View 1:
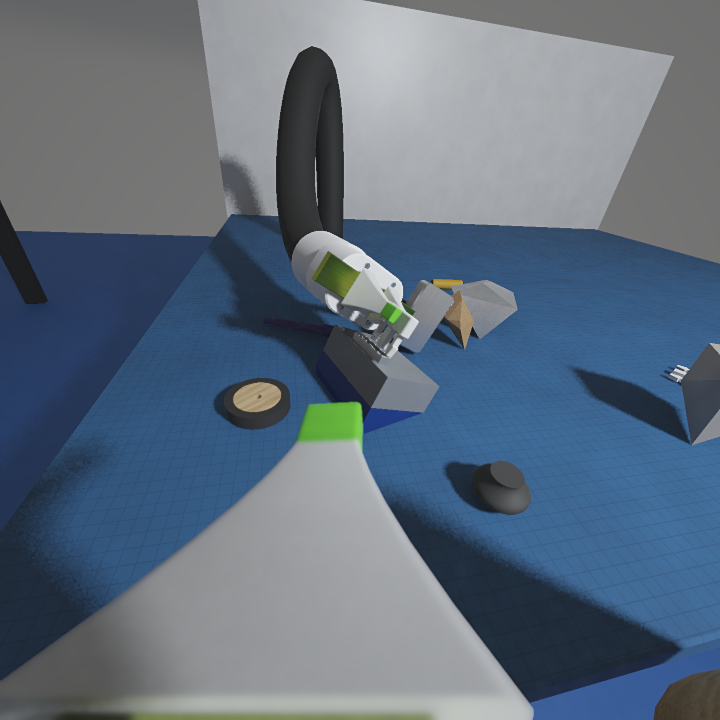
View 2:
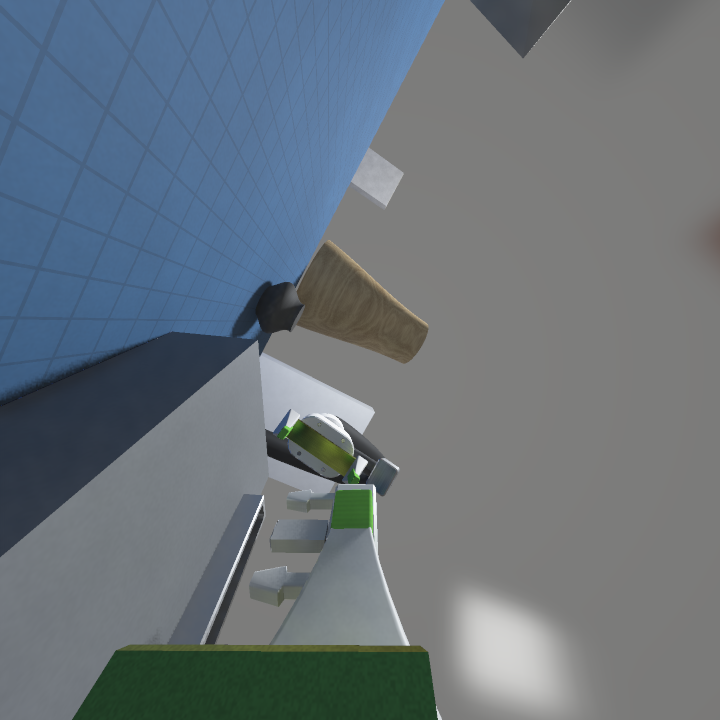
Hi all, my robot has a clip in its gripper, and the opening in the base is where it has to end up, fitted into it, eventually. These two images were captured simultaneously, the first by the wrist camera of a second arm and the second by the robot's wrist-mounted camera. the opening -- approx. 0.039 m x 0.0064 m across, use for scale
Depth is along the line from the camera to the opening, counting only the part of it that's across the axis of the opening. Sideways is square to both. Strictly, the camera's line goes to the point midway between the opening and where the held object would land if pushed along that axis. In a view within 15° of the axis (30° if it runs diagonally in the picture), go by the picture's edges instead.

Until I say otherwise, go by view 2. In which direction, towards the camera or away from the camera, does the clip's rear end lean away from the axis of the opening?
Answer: Towards
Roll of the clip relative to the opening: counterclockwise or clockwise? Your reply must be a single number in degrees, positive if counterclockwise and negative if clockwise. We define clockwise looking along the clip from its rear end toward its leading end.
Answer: -13
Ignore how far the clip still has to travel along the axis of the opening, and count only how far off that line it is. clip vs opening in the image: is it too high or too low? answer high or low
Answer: high
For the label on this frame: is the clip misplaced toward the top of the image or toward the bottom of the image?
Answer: Top
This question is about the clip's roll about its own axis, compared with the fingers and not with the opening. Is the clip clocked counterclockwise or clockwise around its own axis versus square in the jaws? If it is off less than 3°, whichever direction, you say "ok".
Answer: Clockwise
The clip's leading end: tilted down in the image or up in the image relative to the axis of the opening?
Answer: Down
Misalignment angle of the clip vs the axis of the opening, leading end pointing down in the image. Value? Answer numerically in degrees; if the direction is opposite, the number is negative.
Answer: 3
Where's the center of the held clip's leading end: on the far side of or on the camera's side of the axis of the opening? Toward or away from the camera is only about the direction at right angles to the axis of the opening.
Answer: Far side
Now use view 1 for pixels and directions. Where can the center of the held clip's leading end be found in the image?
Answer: (380, 347)
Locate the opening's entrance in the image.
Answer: (372, 344)
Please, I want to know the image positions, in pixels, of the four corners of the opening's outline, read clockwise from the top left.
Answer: (358, 332), (363, 334), (388, 356), (382, 355)
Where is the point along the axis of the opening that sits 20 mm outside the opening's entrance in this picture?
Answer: (383, 322)
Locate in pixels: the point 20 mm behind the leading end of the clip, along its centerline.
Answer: (394, 324)
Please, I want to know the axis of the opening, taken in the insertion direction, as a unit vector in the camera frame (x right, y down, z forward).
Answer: [-0.43, 0.85, 0.31]
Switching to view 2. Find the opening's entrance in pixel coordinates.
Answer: (235, 581)
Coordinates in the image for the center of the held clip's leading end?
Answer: (273, 535)
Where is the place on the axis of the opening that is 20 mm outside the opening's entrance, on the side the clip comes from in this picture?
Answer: (313, 587)
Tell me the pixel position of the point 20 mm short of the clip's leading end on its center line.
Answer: (337, 536)
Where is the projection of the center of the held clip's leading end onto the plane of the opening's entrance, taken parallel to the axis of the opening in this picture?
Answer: (259, 534)
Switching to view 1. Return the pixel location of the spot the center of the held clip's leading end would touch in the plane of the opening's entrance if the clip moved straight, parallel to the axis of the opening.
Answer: (377, 352)
